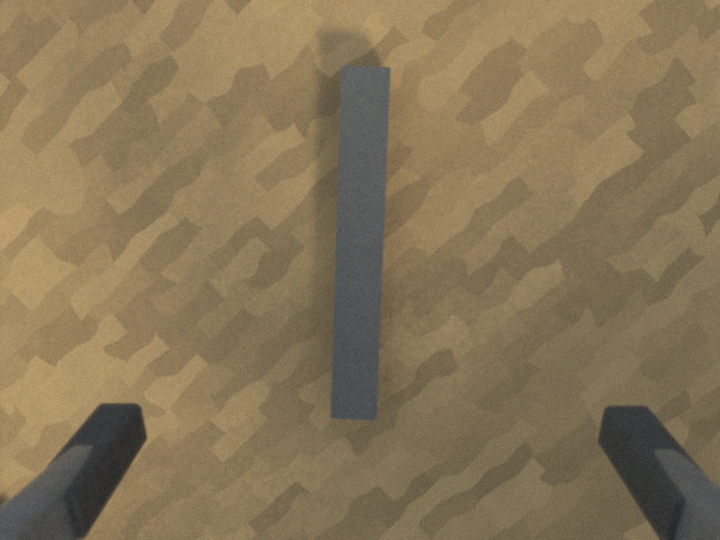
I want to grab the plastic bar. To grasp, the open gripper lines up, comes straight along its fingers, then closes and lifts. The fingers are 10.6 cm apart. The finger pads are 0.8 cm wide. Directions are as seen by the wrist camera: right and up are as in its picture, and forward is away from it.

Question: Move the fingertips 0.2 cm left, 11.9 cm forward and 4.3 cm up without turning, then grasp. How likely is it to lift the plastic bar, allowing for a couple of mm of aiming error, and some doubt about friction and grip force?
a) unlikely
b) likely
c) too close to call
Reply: c

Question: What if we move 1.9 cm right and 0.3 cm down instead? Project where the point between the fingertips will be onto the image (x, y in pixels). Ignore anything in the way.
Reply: (450, 437)

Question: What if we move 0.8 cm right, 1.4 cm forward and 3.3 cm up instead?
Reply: (398, 281)
